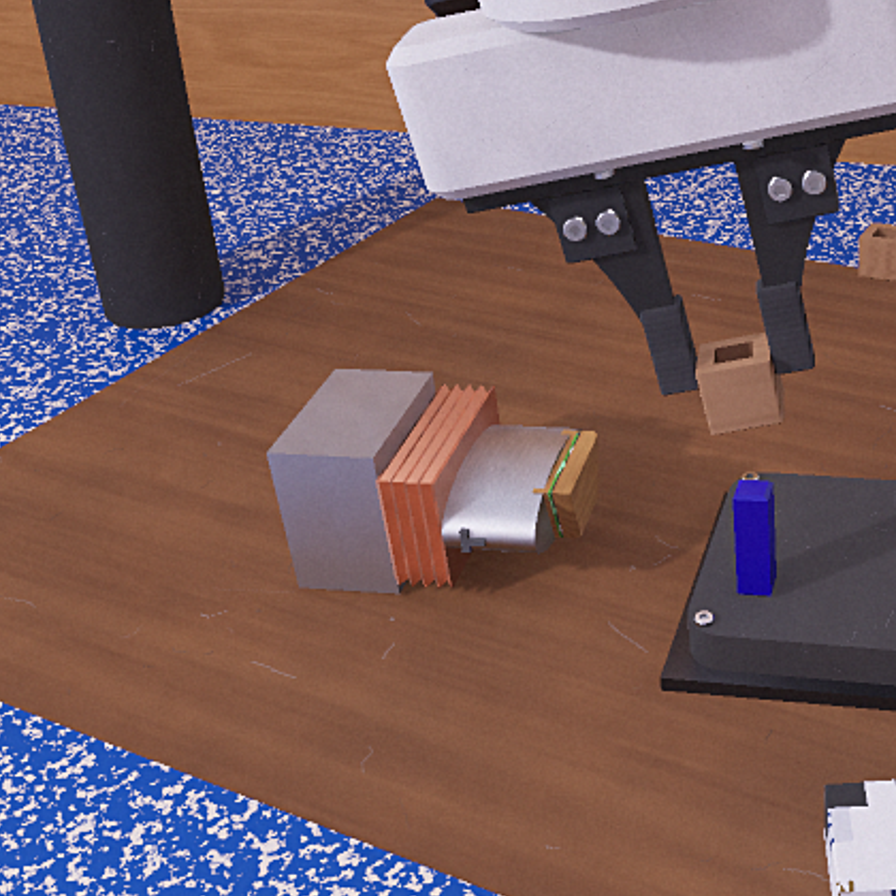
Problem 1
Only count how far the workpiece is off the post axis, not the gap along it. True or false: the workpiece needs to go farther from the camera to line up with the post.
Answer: True
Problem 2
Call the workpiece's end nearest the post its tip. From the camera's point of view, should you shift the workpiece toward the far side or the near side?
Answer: The far side
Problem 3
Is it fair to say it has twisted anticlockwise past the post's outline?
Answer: Yes
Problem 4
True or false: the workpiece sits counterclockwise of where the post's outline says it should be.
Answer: True.
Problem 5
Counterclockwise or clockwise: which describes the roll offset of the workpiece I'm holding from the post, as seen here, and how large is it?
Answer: Counterclockwise, 9°.
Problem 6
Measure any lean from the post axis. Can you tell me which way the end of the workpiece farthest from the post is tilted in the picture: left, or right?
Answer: Left
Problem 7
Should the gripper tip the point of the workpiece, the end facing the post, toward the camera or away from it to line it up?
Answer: Away from it
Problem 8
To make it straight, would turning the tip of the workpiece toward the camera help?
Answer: No
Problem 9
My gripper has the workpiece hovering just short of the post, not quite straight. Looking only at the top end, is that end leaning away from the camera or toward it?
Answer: Away from the camera.
